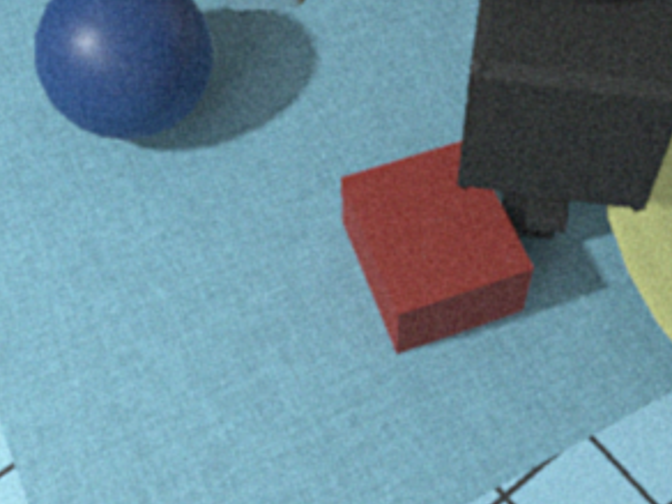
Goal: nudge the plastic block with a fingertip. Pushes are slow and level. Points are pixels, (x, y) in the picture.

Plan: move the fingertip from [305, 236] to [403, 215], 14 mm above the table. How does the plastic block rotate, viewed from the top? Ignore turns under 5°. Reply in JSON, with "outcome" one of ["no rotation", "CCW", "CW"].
{"outcome": "CW"}

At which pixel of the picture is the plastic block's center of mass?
[432, 244]

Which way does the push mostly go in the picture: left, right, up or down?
right
